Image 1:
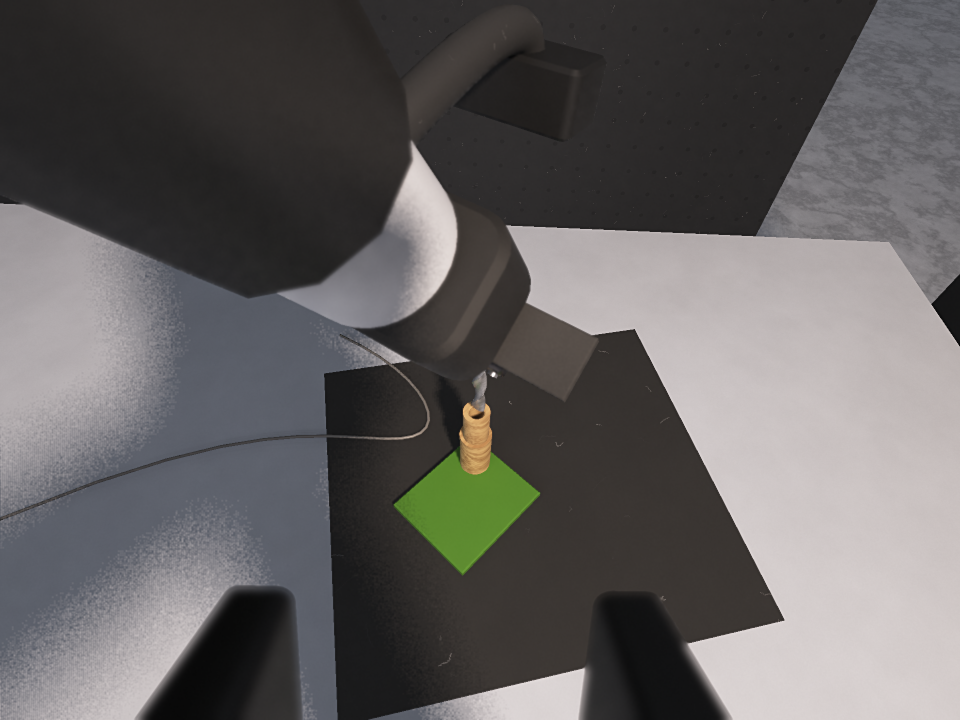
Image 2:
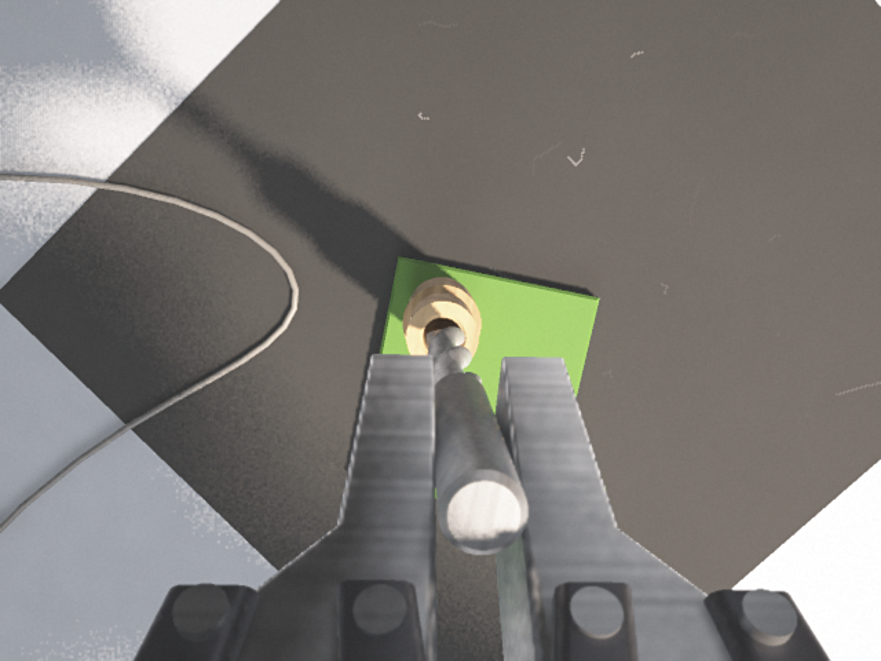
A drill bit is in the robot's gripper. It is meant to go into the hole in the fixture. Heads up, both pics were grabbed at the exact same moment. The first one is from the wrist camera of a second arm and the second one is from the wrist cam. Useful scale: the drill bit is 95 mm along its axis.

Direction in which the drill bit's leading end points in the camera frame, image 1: [-0.03, 0.59, 0.81]
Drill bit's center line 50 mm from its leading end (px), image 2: [457, 395]
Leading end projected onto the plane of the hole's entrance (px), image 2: [444, 335]
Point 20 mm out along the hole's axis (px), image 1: [477, 392]
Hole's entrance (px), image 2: [442, 337]
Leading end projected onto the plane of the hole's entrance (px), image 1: [477, 411]
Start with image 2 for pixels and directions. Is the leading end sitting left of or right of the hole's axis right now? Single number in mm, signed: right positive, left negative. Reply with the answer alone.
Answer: 0.5
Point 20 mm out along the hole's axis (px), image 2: [443, 351]
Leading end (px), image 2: [445, 338]
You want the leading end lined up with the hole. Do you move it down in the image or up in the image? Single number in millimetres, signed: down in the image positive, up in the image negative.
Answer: 0.4
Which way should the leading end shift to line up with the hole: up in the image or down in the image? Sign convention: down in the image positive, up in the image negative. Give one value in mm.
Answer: 0.4
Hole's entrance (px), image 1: [476, 411]
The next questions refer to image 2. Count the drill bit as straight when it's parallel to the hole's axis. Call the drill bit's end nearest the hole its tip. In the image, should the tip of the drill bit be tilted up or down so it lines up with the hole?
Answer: down
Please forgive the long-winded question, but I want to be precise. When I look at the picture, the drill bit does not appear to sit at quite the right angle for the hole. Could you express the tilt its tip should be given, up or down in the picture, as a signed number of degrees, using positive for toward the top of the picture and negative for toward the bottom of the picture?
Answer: -2°
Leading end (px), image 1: [478, 407]
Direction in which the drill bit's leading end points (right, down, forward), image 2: [-0.03, -0.16, 0.99]
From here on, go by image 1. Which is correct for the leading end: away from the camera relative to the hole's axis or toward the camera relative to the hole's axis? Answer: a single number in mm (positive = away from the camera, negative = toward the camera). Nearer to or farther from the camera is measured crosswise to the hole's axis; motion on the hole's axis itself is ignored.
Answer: 0.1
